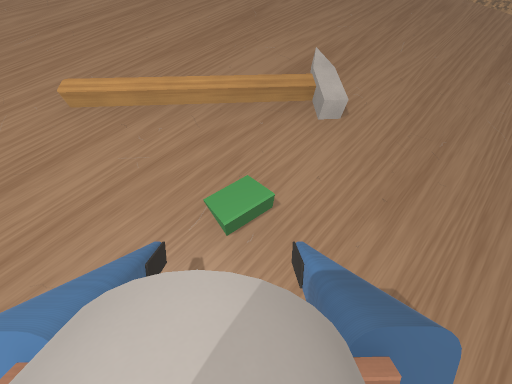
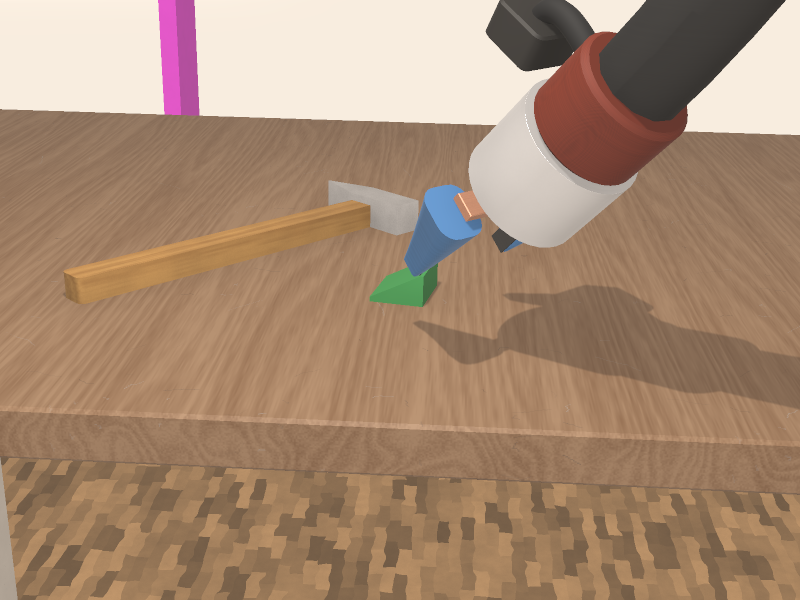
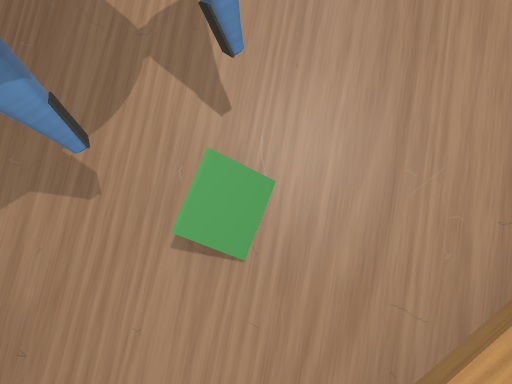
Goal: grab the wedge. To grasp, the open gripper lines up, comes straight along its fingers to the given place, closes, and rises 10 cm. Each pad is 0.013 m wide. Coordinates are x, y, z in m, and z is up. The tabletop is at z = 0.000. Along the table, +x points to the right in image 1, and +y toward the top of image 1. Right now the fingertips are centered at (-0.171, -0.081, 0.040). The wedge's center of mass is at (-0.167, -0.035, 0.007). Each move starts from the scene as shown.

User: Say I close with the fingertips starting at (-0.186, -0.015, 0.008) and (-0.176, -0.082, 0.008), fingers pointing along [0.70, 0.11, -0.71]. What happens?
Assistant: It slips out of the fingers as they lift.

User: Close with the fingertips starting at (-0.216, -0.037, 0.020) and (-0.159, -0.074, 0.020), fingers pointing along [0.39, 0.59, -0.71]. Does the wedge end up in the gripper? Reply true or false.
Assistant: false

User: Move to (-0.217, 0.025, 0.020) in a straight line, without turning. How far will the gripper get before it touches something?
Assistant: All the way

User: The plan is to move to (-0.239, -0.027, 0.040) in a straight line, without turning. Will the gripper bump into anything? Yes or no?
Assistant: No

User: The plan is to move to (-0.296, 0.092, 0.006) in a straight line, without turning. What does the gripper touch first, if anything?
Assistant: The hammer

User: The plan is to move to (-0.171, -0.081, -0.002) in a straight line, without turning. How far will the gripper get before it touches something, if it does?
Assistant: About 0.036 m
